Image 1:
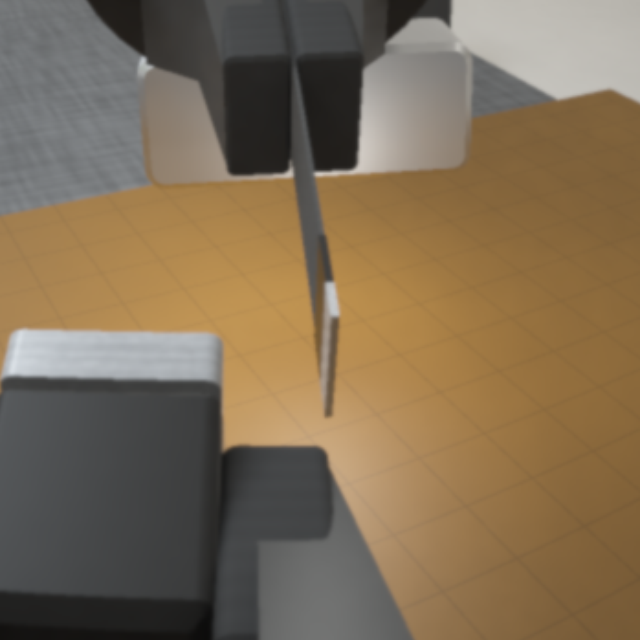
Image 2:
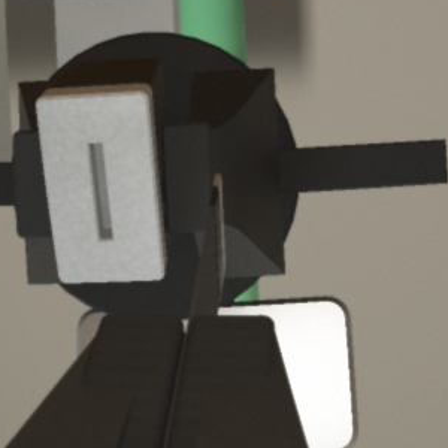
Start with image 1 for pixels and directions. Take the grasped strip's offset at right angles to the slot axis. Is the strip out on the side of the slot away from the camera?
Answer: No

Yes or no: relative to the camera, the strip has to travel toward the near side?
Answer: No

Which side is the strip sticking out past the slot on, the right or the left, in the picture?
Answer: right

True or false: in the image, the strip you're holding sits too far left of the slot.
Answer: False

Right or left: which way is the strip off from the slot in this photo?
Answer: It's off to the right.

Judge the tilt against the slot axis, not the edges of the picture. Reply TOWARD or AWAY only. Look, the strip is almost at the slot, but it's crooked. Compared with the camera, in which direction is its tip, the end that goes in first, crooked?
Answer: AWAY

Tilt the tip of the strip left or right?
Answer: Left

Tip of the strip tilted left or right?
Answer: Right
